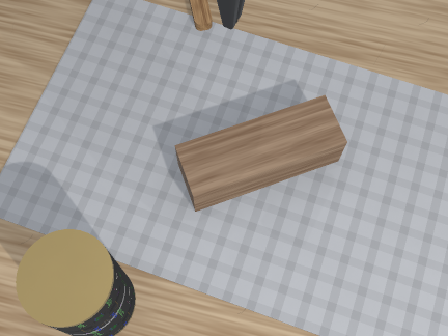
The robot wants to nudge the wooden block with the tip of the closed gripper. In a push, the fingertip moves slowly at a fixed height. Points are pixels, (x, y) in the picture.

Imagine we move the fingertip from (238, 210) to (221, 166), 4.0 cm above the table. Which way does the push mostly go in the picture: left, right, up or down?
up

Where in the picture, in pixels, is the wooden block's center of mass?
(259, 153)

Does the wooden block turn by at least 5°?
Yes
